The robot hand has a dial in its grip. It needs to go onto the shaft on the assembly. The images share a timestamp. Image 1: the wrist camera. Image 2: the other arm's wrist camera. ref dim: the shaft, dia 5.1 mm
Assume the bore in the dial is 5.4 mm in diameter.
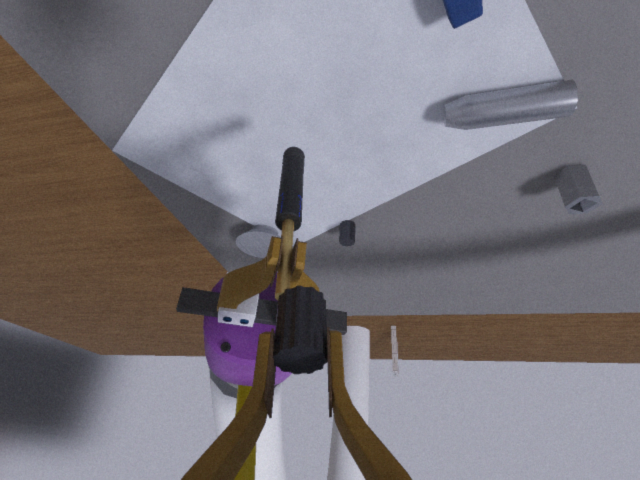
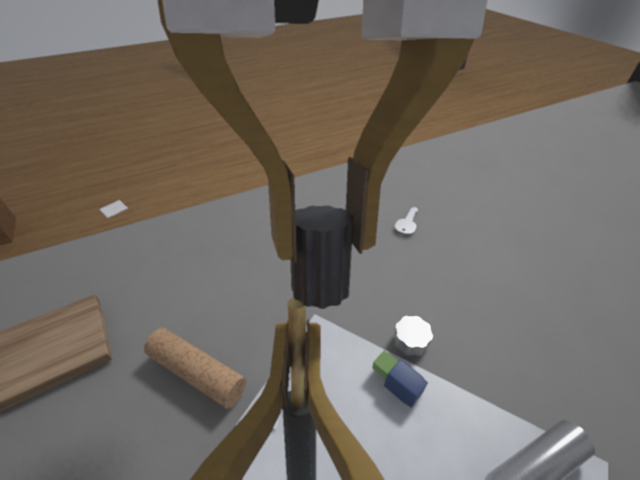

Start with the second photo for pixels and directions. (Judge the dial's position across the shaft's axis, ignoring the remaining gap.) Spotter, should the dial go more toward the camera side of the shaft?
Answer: Yes
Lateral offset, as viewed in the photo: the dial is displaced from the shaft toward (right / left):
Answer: Right
